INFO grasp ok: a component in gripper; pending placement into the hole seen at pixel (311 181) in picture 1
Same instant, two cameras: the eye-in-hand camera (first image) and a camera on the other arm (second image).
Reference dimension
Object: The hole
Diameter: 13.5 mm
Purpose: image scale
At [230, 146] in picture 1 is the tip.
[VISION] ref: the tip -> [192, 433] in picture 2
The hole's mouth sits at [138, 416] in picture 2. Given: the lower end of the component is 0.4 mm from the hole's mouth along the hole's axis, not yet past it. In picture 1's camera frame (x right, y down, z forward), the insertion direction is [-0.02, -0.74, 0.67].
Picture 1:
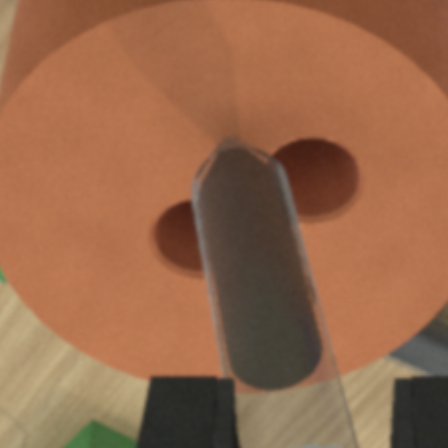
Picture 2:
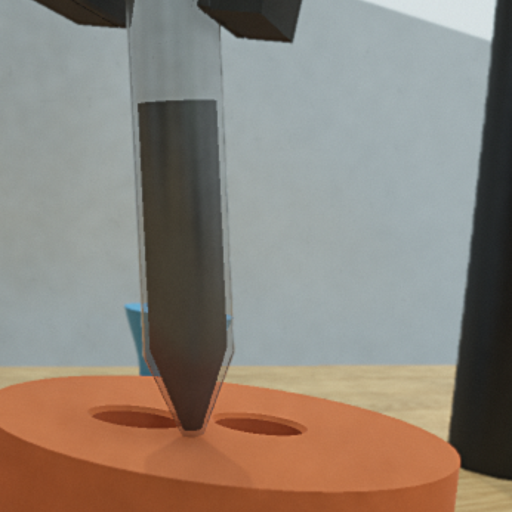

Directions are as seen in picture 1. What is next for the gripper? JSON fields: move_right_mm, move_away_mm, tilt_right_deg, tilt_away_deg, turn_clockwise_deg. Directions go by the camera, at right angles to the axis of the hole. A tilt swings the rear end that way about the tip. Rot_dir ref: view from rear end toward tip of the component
{"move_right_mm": 11.0, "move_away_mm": 6.2, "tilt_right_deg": -7, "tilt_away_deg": 7, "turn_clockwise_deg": 0}
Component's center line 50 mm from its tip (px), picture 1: [280, 376]
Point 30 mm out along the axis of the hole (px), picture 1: [316, 330]
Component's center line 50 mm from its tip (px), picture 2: [175, 71]
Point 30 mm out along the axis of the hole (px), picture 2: [161, 215]
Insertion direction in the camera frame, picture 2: [-0.12, 0.99, 0.01]
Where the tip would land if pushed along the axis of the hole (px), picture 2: [192, 436]
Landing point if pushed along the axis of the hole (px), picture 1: [230, 144]
